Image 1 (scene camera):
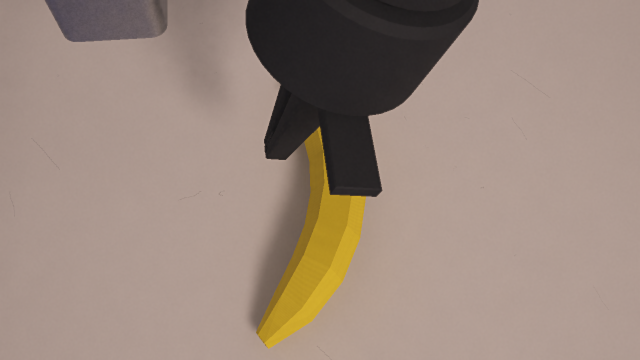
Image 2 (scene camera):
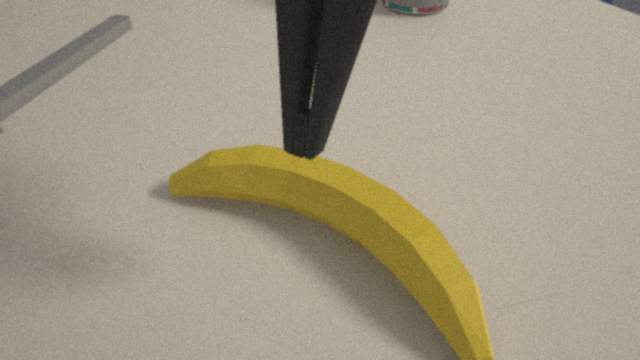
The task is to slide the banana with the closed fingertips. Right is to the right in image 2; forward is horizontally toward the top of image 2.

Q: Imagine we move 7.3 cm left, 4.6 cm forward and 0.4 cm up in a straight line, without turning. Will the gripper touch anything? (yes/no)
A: no
